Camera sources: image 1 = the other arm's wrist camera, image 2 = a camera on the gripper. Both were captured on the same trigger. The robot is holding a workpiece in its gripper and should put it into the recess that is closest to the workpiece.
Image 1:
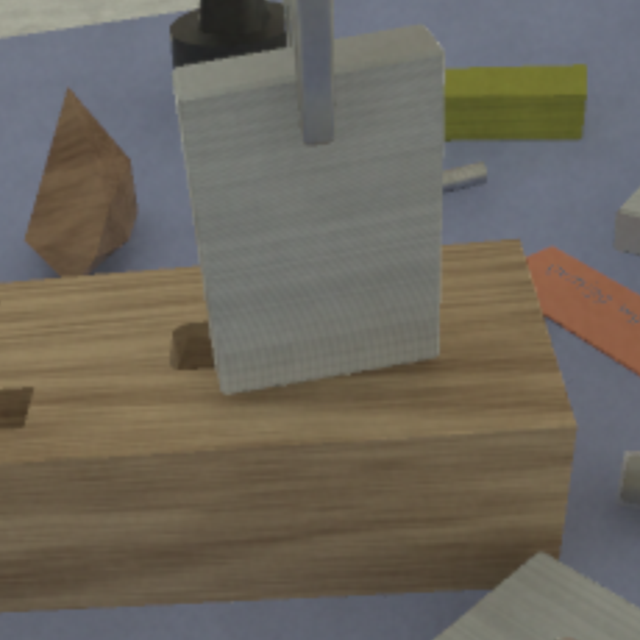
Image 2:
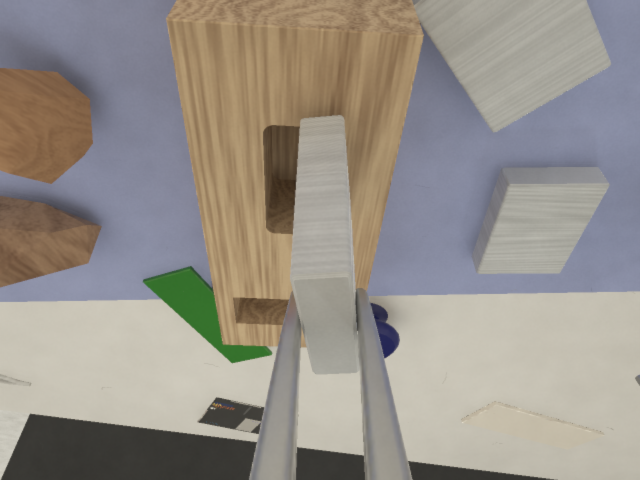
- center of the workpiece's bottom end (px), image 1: (324, 360)
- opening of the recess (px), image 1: (282, 338)
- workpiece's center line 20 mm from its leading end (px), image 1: (318, 270)
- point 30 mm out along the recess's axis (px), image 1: (270, 203)
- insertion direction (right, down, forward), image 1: [0.13, 0.72, 0.68]
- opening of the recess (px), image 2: (289, 185)
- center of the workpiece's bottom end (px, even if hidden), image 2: (328, 173)
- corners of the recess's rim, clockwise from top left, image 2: (262, 124), (319, 127), (311, 235), (266, 233)
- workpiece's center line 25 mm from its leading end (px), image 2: (328, 229)
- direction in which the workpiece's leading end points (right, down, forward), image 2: [0.01, -0.73, 0.68]
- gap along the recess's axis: 3 mm
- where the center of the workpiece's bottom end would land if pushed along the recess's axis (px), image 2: (328, 168)
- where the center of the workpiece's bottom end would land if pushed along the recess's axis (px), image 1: (325, 371)
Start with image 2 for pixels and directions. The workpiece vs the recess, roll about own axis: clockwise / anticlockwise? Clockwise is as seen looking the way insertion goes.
anticlockwise
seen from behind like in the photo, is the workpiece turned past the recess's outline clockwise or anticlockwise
anticlockwise
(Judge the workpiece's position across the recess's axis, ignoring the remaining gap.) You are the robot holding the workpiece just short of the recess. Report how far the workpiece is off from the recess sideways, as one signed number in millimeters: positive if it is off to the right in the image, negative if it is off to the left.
+12 mm
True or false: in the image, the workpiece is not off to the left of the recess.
True
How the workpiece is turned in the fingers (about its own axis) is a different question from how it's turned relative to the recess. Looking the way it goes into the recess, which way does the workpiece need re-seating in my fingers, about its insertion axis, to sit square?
Clockwise
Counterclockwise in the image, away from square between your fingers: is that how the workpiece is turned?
Yes
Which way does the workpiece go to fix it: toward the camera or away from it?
Away from the camera, 8 mm.
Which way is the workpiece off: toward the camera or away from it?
Toward the camera, 8 mm.
